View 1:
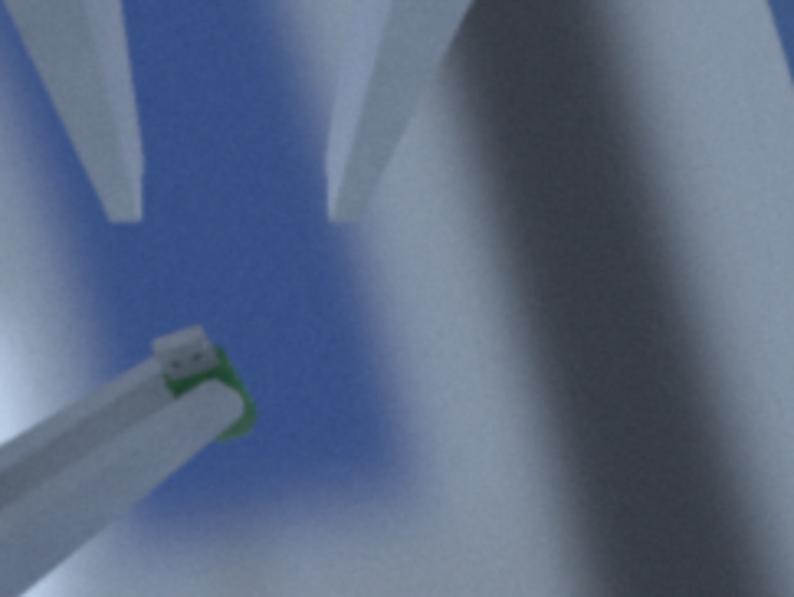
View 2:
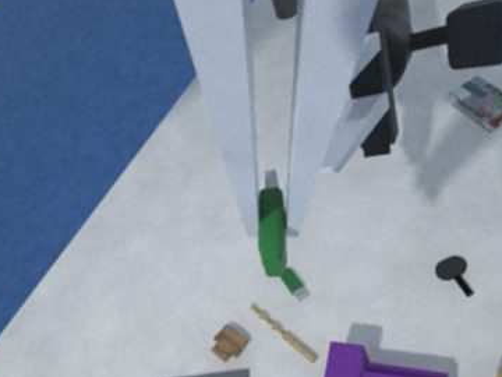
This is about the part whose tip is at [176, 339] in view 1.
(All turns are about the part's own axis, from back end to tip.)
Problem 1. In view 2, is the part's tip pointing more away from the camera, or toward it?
away
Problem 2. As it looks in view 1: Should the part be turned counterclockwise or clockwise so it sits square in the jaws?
counterclockwise
